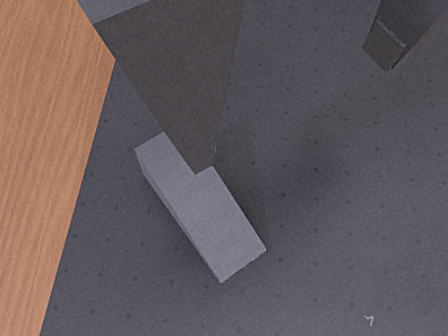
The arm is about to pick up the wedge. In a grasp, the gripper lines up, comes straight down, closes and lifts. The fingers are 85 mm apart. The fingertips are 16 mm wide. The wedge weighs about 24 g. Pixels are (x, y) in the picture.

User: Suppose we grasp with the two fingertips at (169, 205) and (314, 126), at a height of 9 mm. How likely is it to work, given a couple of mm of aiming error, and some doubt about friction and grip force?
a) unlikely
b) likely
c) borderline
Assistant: c
